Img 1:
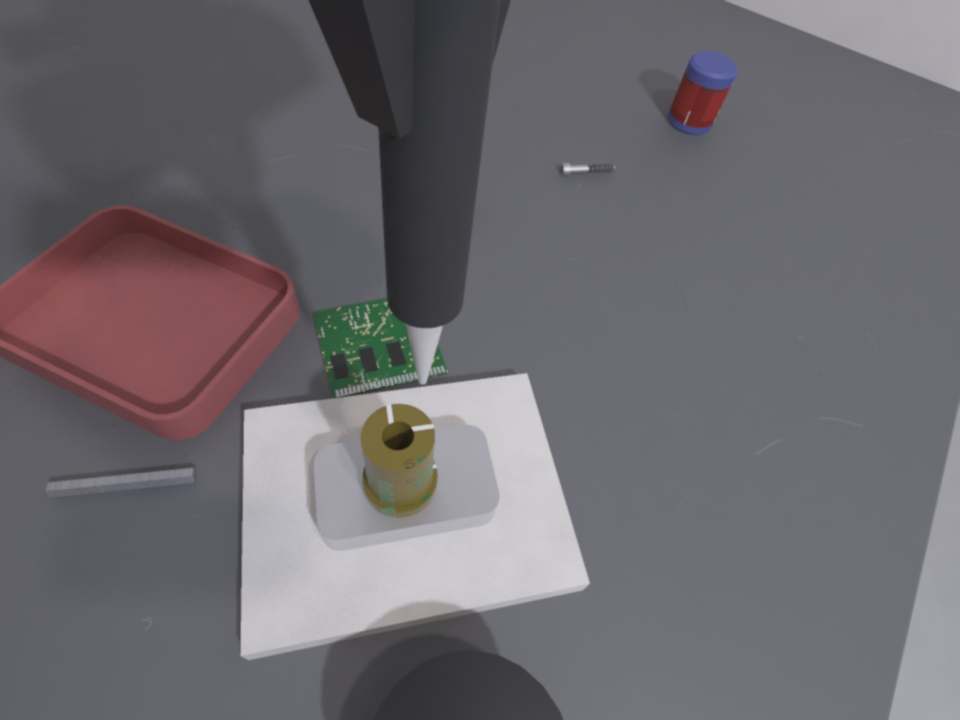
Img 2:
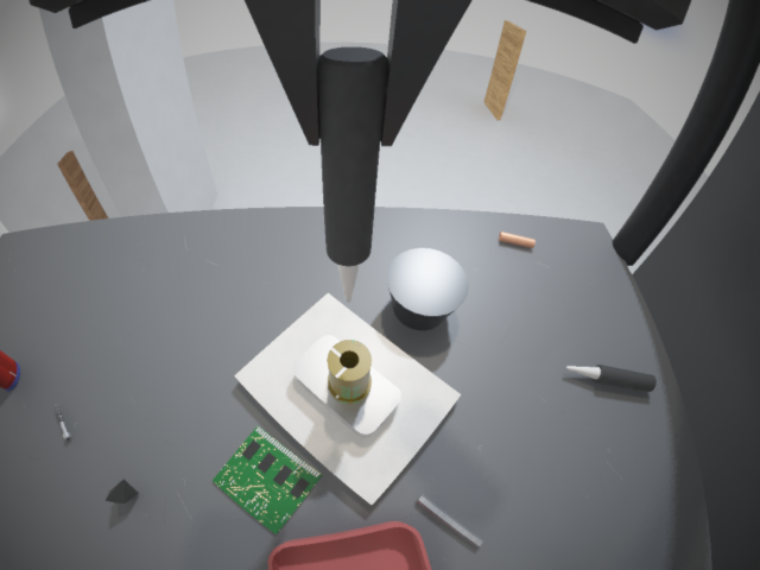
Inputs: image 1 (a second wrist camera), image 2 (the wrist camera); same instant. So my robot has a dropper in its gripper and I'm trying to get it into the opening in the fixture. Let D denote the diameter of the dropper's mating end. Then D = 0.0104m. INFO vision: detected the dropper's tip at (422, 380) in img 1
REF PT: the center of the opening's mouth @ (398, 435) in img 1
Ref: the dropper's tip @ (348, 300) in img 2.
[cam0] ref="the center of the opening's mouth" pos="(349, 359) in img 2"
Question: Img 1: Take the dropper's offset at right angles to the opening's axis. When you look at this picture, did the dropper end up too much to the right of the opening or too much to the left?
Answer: right
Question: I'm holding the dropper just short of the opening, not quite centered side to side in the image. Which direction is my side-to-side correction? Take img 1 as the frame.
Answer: Leftward.
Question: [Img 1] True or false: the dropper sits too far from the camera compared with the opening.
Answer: False
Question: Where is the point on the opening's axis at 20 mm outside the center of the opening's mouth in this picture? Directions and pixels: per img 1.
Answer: (396, 406)
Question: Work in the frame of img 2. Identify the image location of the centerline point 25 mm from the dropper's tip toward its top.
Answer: (348, 265)
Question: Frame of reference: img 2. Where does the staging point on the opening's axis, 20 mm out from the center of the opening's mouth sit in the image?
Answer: (349, 343)
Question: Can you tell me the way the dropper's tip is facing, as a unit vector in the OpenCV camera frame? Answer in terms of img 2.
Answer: [-0.07, 0.59, 0.80]
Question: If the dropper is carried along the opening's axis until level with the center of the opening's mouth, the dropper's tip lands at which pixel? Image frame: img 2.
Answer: (348, 343)
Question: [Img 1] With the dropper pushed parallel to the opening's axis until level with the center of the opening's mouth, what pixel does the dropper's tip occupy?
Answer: (421, 451)
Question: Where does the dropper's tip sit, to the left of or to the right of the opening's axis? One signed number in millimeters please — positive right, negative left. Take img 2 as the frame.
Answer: -0.3
